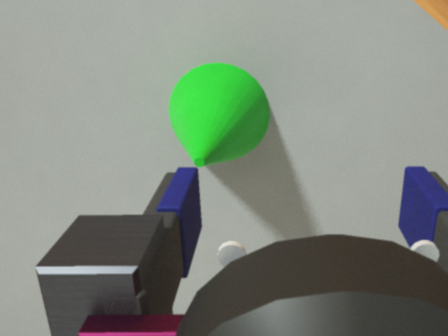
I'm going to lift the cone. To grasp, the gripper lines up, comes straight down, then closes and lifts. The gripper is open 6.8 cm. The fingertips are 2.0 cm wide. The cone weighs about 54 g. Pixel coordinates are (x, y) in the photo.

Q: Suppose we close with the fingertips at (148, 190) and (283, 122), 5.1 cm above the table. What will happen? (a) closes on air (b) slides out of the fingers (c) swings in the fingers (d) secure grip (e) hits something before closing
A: d
